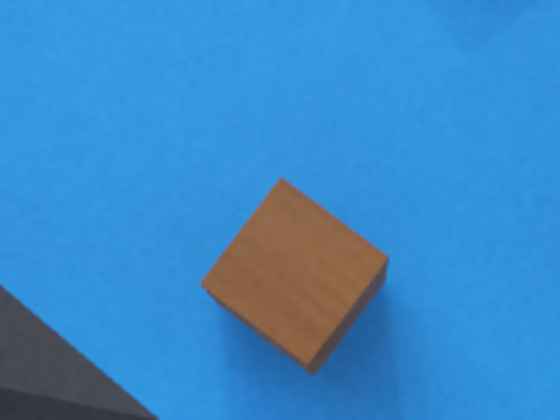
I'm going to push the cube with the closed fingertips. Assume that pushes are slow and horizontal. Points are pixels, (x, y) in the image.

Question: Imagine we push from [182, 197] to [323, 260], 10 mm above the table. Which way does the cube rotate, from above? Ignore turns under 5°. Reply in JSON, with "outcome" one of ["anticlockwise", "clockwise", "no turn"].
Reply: {"outcome": "clockwise"}
